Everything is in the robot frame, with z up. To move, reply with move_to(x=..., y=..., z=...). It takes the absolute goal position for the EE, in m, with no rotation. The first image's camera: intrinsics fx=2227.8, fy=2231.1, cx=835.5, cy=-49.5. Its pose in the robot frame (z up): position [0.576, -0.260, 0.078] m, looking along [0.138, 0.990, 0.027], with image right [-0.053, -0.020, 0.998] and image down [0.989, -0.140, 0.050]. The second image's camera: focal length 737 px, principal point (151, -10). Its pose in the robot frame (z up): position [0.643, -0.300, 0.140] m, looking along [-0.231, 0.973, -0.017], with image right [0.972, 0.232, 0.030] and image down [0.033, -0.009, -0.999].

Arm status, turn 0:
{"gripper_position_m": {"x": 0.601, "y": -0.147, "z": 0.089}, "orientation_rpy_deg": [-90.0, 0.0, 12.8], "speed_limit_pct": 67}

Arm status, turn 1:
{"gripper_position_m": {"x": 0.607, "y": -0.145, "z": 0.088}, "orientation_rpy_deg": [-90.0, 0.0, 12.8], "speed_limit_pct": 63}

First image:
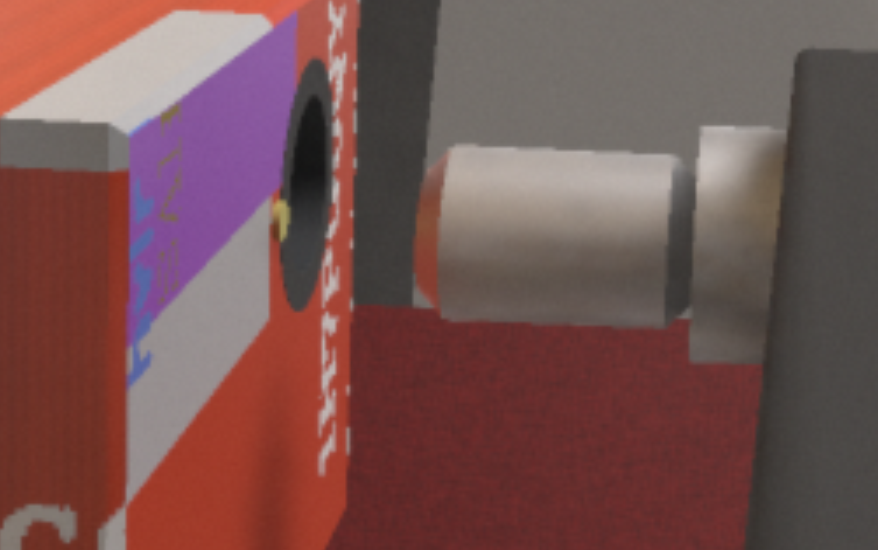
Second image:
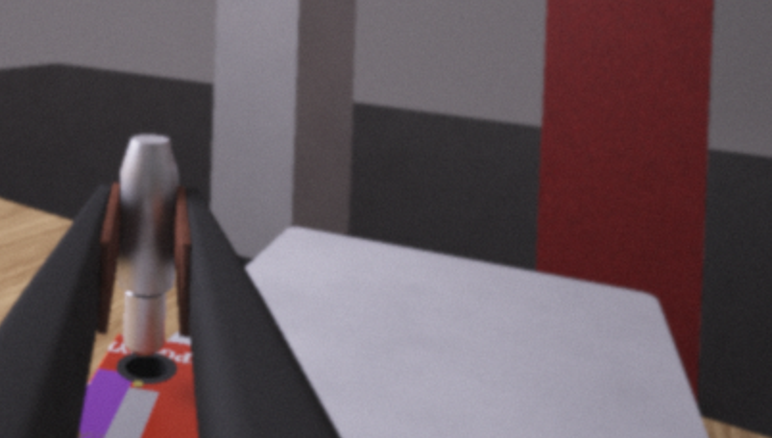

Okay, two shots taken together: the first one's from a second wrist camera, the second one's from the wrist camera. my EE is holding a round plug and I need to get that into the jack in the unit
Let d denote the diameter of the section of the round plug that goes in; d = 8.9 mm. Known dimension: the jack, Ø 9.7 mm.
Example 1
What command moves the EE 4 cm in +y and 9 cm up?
move_to(x=0.607, y=-0.105, z=0.178)
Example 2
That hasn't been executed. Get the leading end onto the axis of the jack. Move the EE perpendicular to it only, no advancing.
move_to(x=0.606, y=-0.139, z=0.088)
